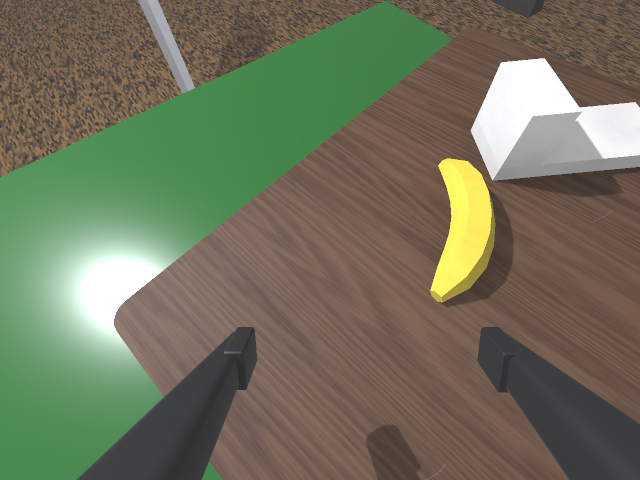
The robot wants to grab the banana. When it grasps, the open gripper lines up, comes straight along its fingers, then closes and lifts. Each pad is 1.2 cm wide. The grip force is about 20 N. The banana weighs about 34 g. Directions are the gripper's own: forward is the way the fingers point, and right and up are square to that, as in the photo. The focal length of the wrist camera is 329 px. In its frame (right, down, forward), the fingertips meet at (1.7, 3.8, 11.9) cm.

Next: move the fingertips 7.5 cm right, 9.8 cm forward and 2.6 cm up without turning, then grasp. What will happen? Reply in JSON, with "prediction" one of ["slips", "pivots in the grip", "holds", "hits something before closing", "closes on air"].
{"prediction": "holds"}
